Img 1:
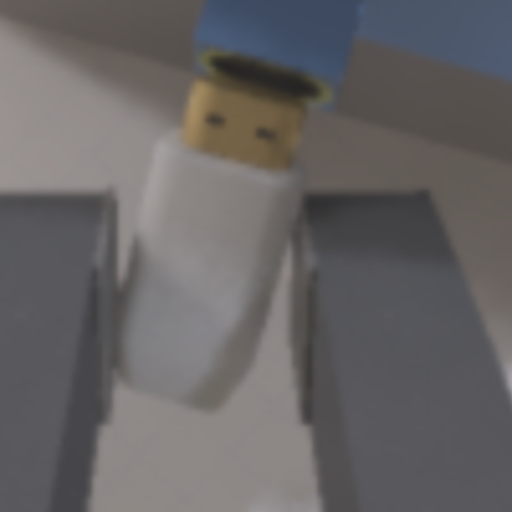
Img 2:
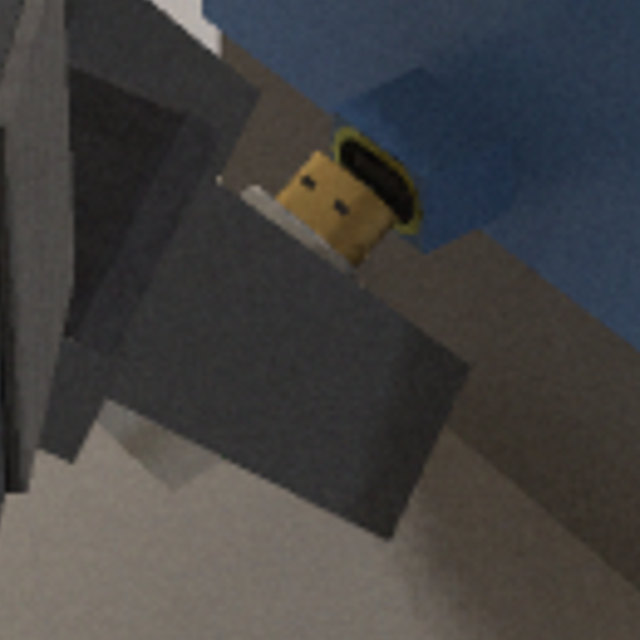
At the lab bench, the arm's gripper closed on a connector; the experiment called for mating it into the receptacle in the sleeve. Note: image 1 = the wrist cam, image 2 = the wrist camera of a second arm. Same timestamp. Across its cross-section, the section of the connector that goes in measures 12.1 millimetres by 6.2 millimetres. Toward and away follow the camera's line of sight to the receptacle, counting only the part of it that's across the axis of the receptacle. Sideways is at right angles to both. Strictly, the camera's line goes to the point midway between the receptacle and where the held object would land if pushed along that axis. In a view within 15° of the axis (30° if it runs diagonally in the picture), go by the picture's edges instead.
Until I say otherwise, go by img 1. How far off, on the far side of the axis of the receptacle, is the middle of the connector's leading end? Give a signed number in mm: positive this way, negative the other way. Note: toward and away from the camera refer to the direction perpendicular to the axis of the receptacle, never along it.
0
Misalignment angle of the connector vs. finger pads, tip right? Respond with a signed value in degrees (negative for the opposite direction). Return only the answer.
+14
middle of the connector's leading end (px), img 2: [358, 183]
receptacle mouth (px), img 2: [377, 180]
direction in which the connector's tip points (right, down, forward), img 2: [0.66, -0.71, 0.25]
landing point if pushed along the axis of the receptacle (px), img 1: [256, 75]
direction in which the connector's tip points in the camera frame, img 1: [0.24, -0.95, -0.19]
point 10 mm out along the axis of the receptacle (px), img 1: [236, 165]
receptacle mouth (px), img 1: [265, 77]
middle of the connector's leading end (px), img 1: [252, 89]
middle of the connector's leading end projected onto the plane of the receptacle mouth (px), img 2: [371, 177]
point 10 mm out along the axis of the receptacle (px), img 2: [299, 218]
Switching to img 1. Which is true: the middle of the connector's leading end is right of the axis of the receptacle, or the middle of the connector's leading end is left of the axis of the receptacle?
left
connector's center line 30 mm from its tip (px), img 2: [159, 410]
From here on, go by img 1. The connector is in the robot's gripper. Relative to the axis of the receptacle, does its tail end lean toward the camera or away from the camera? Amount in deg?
away, 32°
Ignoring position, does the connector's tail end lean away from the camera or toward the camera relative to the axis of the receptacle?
away
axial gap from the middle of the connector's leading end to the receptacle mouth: 2 mm
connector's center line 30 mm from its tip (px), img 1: [183, 347]
